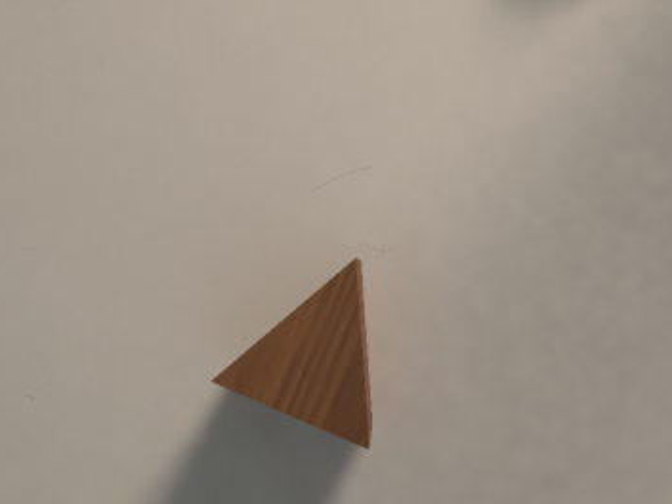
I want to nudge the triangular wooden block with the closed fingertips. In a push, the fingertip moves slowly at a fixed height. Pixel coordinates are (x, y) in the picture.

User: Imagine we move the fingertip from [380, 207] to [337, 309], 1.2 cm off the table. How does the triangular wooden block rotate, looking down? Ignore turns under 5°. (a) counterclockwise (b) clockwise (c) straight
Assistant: c
